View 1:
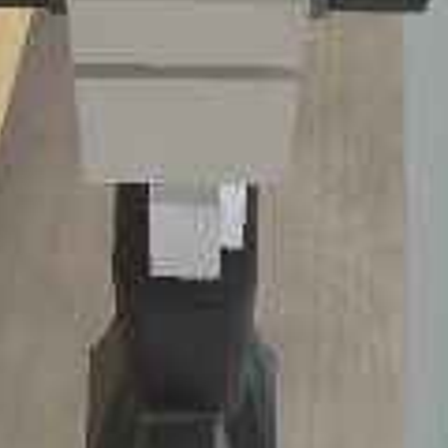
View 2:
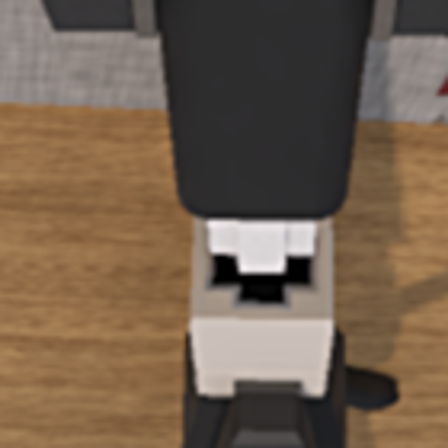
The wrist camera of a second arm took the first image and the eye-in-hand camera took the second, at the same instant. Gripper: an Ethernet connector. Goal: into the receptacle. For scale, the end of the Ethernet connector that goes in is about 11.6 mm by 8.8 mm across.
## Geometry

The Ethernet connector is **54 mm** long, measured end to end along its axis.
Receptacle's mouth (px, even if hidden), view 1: (186, 99)
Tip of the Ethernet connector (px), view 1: (186, 148)
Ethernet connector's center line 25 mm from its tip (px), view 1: (185, 269)
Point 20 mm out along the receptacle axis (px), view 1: (184, 210)
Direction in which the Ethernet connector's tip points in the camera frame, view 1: [0.03, -0.50, -0.86]
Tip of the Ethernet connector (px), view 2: (262, 229)
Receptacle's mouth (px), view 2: (262, 260)
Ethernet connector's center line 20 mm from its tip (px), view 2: (262, 139)
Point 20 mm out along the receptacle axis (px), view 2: (263, 178)
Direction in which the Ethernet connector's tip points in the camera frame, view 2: [-0.04, 0.50, 0.86]
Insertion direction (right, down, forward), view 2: [-0.05, 0.51, 0.86]
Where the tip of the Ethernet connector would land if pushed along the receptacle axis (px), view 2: (261, 260)
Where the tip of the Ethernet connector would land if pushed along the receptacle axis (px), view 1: (187, 98)
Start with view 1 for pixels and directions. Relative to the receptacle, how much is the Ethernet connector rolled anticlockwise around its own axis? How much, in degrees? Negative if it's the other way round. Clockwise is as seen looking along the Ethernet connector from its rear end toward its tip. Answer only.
0.0
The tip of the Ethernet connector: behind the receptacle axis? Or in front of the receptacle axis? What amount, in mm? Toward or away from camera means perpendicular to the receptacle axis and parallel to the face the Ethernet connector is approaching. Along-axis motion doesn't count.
0.1 mm behind
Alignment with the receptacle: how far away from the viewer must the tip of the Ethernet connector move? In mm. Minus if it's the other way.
-0.1
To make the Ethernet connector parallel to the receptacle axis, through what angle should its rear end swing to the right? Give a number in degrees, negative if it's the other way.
-0.1
